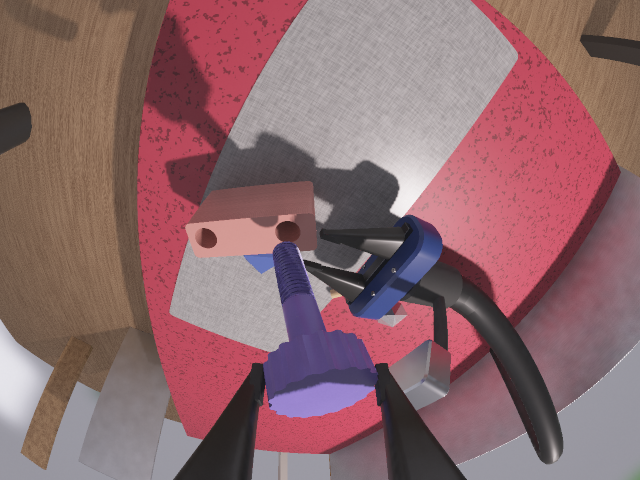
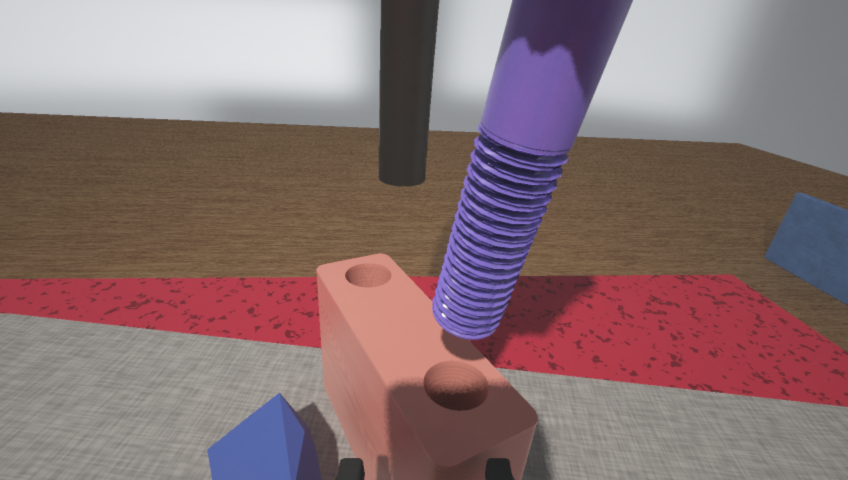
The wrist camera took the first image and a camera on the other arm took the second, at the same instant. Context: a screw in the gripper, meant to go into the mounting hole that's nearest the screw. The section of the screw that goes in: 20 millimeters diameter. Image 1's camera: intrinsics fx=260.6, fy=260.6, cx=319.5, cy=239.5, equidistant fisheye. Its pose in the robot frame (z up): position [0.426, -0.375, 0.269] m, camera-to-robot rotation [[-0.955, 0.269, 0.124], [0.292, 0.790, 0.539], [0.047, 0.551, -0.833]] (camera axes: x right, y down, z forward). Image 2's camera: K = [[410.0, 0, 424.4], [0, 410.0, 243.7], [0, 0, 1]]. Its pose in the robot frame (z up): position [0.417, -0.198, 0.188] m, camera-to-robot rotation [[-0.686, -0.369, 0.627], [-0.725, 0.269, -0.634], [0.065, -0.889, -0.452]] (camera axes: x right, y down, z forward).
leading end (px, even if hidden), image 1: [285, 252]
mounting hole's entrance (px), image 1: [287, 232]
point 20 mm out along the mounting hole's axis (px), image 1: [286, 246]
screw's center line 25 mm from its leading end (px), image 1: [291, 273]
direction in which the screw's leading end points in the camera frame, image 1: [-0.24, -0.51, 0.82]
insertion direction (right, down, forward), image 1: [-0.05, -0.55, 0.83]
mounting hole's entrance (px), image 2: [456, 383]
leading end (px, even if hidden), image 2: [464, 314]
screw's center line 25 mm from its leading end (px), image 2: [488, 244]
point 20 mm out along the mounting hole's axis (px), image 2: [462, 333]
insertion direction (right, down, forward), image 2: [-0.06, 0.89, 0.45]
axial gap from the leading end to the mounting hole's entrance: 27.2 mm
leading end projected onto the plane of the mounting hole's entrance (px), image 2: [455, 384]
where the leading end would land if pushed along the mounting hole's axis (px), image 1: [287, 232]

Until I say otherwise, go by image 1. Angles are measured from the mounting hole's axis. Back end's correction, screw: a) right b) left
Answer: b

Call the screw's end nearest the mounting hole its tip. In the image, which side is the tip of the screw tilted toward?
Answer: Left

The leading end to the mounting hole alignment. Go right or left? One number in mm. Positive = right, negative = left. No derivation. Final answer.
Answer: -0.1

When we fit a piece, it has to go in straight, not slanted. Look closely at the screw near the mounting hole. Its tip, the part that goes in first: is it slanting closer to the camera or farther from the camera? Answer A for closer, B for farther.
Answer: B

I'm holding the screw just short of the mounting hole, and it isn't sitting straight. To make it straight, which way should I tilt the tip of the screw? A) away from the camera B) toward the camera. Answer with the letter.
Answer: B
